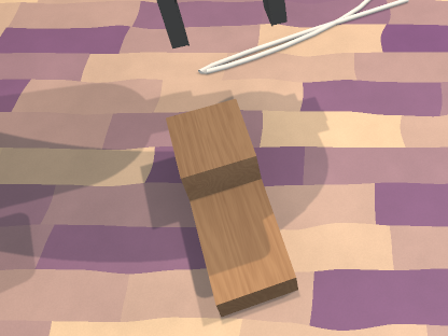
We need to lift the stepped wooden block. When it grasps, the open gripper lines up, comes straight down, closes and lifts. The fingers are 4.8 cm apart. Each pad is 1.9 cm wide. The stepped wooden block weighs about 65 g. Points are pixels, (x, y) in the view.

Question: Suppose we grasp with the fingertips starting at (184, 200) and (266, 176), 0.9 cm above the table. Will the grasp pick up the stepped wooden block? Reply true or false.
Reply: true
